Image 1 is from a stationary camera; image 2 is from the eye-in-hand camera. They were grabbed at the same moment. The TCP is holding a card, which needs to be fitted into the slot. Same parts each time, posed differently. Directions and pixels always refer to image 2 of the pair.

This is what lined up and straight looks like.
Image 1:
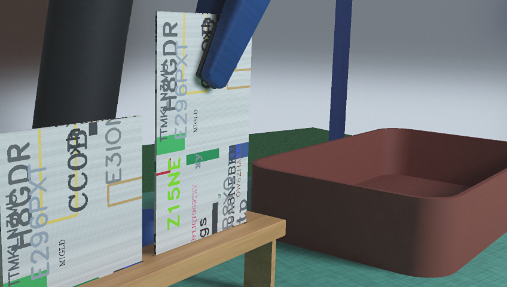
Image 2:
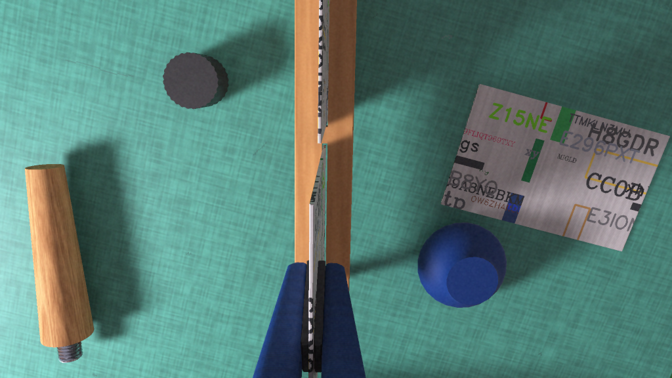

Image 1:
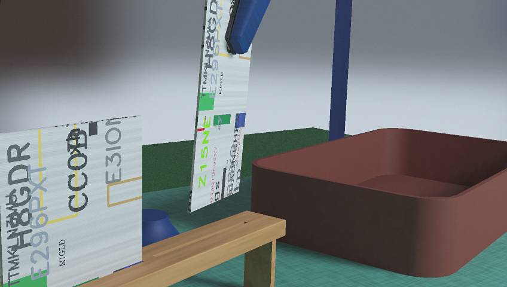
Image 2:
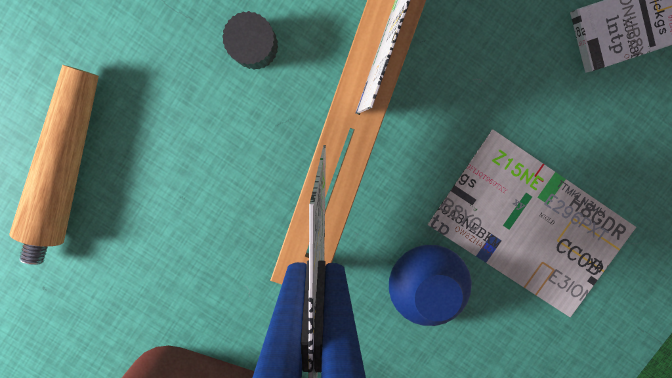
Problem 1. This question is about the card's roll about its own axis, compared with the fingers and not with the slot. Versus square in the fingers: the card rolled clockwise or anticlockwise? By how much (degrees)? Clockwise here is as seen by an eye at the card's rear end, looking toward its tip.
0°
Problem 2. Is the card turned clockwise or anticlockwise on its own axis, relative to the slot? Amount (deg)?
Anticlockwise, 18°
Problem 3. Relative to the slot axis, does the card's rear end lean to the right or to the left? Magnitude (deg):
Left, 2°
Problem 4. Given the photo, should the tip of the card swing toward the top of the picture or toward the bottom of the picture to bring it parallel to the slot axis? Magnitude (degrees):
Down, 5°
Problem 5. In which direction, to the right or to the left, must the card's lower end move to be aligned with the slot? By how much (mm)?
Right, 2.3 mm
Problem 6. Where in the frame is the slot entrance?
x=329, y=194

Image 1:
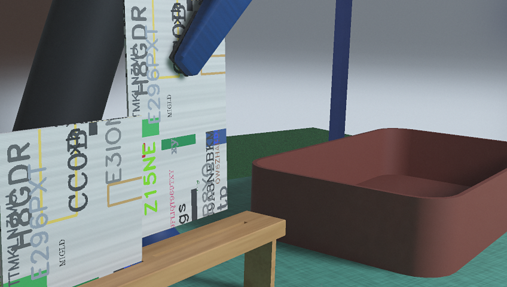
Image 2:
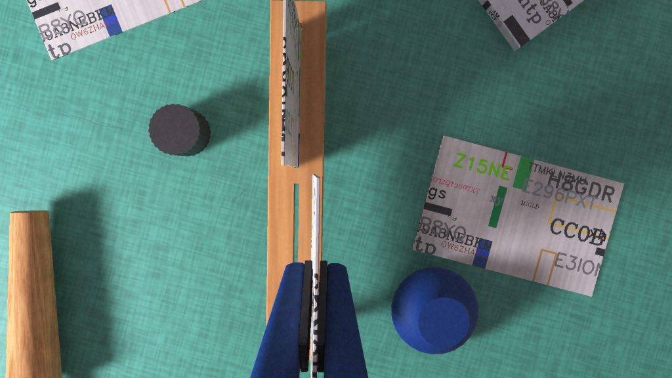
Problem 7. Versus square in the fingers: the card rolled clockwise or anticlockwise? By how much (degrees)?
0°
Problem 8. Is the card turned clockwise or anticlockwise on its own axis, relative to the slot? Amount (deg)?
0°
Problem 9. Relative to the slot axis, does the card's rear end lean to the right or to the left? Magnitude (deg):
Right, 3°
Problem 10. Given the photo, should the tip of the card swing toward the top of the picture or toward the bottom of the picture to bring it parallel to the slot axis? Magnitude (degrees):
0°
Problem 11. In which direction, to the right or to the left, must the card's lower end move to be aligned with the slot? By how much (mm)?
Left, 6.9 mm
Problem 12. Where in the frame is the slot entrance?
x=295, y=254

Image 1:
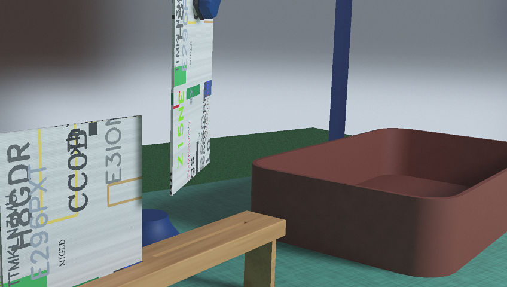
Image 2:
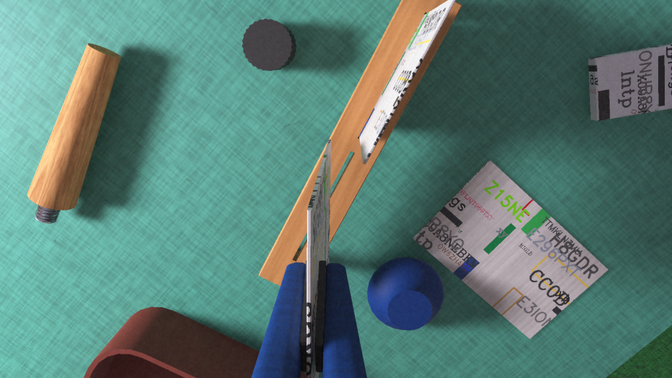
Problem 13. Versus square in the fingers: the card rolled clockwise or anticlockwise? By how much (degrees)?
0°
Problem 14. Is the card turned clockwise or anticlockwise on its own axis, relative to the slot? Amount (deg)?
Anticlockwise, 27°
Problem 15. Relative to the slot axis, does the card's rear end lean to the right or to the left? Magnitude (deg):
0°
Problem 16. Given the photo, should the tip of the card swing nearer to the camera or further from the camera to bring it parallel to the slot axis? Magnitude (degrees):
0°
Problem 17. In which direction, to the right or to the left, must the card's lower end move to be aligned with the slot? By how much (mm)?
Left, 2.6 mm
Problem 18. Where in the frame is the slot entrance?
x=322, y=208

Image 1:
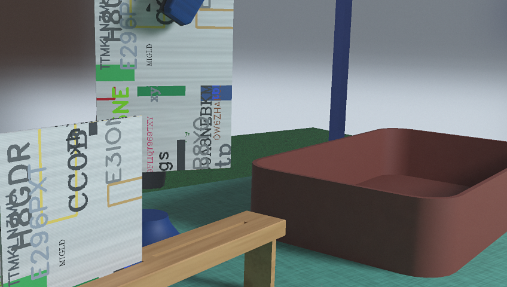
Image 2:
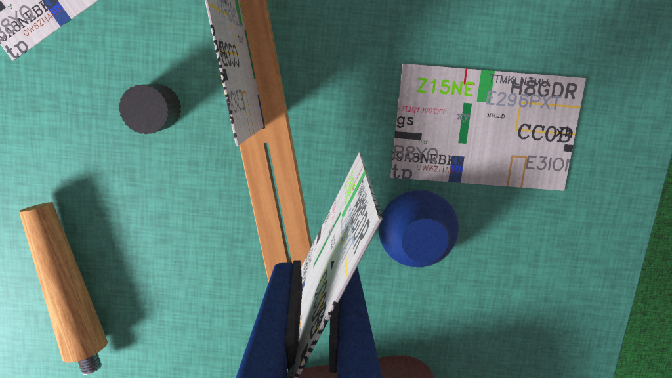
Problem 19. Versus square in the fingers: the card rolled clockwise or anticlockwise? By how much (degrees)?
Clockwise, 25°
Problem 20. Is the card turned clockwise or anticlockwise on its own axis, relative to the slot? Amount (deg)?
Clockwise, 35°
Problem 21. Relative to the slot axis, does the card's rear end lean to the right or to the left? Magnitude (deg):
Left, 1°
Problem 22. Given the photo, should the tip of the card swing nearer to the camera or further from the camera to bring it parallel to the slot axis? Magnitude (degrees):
Nearer, 1°
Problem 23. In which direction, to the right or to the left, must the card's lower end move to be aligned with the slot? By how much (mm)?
Left, 19.8 mm
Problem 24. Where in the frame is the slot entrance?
x=278, y=206
